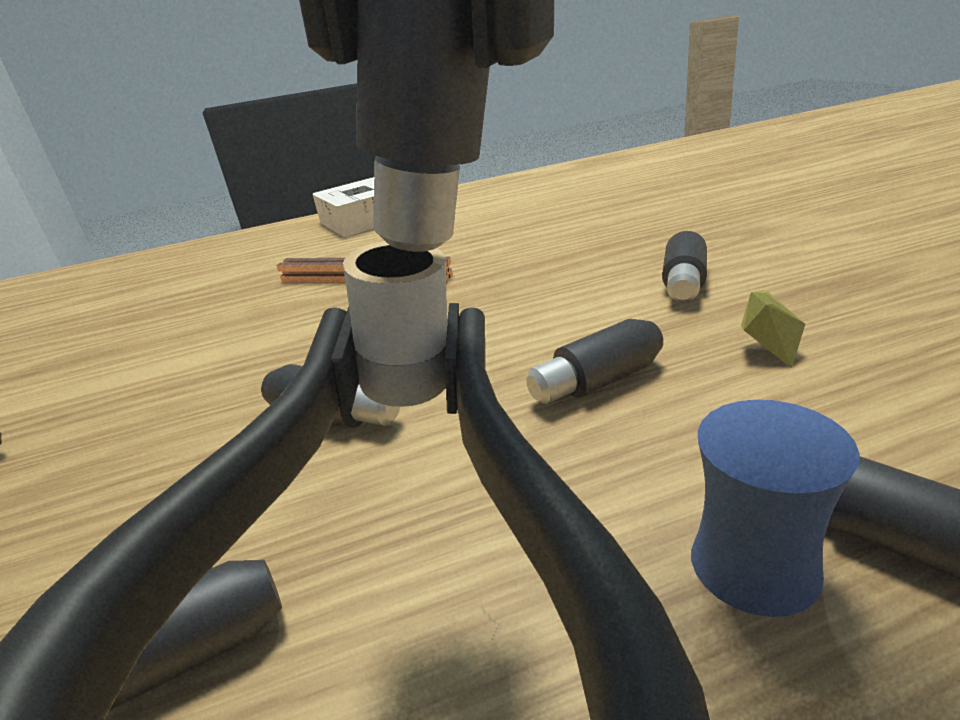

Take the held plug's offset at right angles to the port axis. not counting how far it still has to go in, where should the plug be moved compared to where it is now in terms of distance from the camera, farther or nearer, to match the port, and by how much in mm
farther, 2 mm
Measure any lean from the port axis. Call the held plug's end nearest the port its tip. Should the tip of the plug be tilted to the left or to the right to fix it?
The tip should be tilted to the right.
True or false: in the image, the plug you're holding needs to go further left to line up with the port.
True
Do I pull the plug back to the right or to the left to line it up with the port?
left
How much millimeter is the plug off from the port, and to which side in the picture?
3 mm to the right
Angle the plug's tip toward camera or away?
away
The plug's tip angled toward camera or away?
toward
